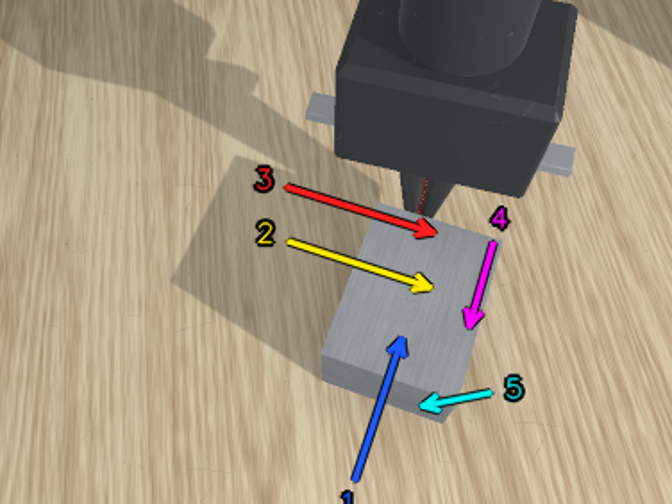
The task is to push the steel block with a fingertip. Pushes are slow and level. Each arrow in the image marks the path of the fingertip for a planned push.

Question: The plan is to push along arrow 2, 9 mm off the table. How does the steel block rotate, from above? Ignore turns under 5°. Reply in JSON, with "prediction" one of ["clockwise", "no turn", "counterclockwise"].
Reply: {"prediction": "clockwise"}
